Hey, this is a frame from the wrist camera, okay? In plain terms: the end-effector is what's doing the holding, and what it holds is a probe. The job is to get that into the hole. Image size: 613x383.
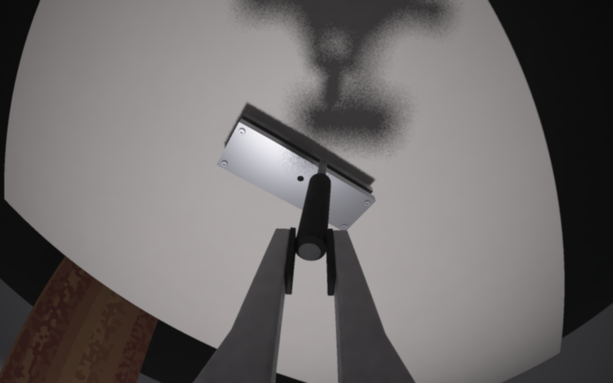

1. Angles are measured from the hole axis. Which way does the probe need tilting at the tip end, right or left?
Left

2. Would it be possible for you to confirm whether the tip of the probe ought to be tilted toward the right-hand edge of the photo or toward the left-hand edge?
It ought to be tilted toward the left-hand edge.

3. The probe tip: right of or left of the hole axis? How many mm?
17 mm right

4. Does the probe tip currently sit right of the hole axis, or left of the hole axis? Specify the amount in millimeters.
17 mm right

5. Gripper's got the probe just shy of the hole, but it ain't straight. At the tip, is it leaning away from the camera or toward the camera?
Away

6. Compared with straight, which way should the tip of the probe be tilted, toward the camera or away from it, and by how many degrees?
Toward the camera, 8°

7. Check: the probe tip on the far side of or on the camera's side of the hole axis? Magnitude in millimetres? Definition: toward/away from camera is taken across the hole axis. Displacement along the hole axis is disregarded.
33 mm to the camera's side

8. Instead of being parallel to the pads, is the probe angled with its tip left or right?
right
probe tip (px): x=323, y=158
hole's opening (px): x=300, y=178
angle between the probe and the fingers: 5°
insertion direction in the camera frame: [0.03, -0.58, 0.81]
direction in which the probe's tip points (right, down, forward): [0.11, -0.46, 0.88]
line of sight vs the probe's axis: 21°
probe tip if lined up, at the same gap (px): x=298, y=195
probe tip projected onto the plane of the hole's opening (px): x=323, y=143
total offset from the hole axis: 37 mm
